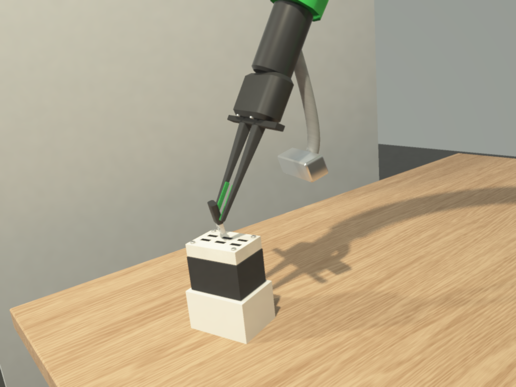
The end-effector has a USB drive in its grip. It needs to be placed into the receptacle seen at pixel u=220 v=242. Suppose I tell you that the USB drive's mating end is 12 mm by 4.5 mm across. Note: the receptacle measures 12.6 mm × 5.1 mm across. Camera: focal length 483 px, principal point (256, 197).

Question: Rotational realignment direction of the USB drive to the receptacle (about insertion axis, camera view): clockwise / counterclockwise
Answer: counterclockwise
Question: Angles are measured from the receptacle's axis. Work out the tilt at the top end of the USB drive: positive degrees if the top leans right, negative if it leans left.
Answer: -10.6°
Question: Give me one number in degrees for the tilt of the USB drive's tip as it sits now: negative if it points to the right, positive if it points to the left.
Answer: -10.6°
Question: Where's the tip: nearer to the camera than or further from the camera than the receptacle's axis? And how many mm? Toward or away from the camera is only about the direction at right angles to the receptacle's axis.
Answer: Hard to tell from this view: probably between 2.0 mm further and 15.0 mm further. A closer look or another angle would help.
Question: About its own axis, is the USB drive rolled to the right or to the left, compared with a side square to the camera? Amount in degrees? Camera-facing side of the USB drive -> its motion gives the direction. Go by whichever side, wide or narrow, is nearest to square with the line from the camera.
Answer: Hard to tell from this view: somewhere between 22.0° left and 19.0° right. A closer look or another angle would help.
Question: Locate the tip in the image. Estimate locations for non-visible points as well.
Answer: (222, 231)
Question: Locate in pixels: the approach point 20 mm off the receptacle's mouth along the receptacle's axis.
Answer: (218, 224)
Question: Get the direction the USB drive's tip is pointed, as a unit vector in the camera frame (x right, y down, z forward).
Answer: [0.26, 0.86, 0.45]
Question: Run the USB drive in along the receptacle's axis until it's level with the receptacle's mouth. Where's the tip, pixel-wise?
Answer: (223, 240)
